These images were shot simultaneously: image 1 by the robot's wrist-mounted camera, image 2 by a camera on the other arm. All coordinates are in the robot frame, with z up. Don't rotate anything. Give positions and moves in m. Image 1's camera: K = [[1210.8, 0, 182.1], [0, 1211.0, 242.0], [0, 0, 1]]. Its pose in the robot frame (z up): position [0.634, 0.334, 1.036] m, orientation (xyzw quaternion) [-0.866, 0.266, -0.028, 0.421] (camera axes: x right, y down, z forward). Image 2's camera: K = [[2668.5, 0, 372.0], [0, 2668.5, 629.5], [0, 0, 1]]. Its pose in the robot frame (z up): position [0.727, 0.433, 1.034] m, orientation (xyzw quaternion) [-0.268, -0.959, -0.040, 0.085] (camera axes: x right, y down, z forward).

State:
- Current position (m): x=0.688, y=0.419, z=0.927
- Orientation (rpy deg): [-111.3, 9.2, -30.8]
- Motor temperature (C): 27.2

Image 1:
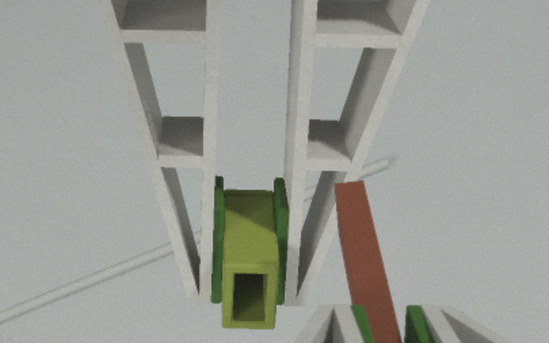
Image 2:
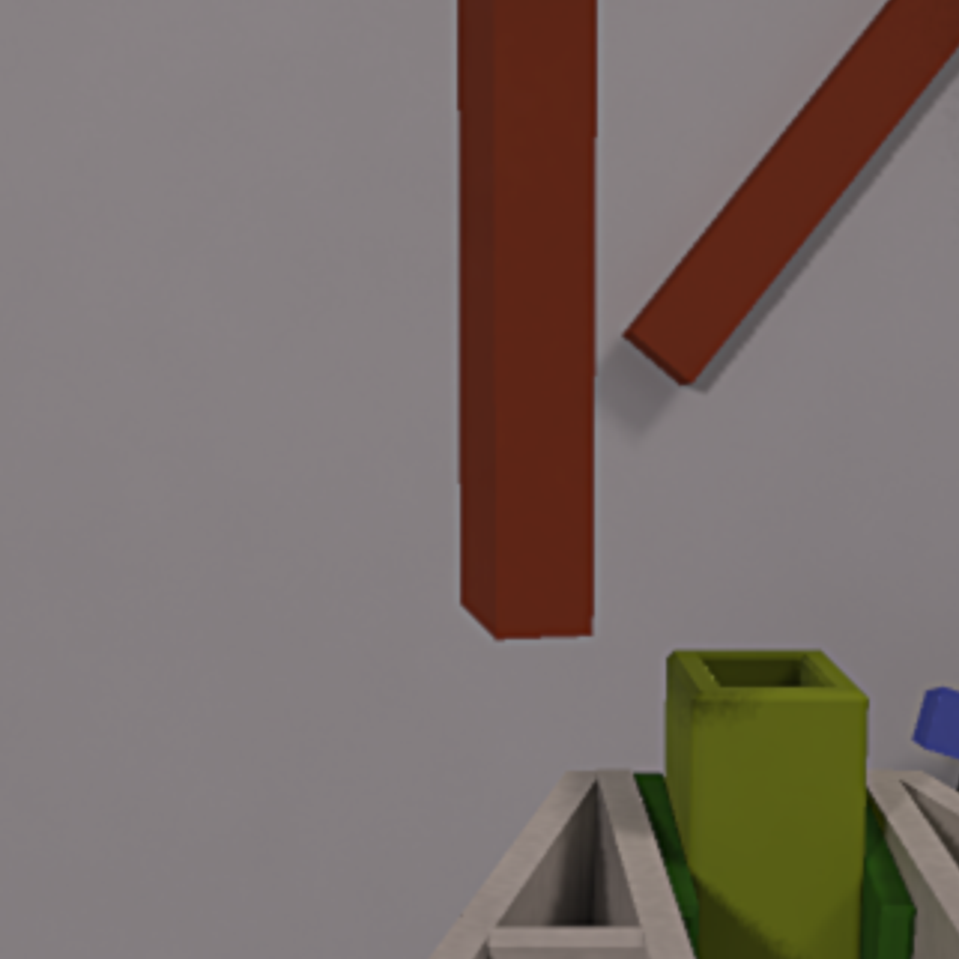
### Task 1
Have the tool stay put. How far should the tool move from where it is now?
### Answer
x=0.000, y=0.000, z=0.000
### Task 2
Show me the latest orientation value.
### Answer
[-111.3, 9.2, -30.8]
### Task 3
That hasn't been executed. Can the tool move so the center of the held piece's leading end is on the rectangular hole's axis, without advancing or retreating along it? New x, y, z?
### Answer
x=0.672, y=0.425, z=0.909
